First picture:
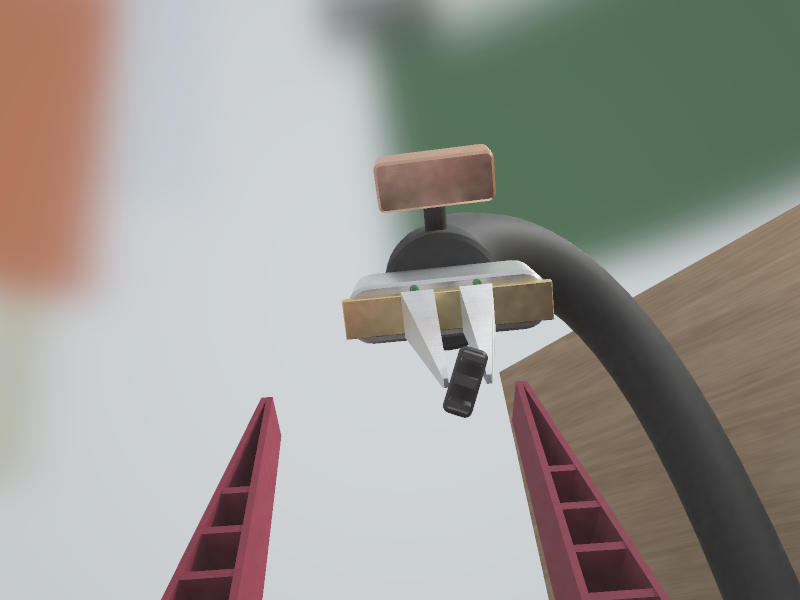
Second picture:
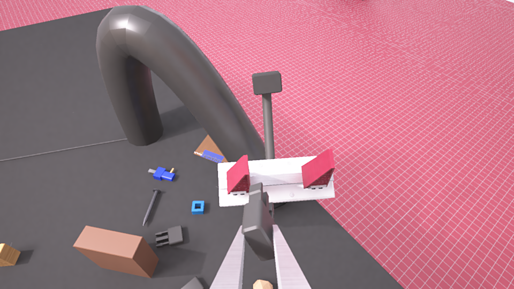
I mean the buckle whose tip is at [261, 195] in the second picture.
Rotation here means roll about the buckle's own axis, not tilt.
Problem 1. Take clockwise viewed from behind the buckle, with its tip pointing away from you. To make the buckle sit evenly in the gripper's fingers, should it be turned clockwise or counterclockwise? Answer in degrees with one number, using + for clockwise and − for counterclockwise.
23
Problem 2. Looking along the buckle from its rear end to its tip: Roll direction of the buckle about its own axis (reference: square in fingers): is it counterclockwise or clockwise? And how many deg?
23° counterclockwise
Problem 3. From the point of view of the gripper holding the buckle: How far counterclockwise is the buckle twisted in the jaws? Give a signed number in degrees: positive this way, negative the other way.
23
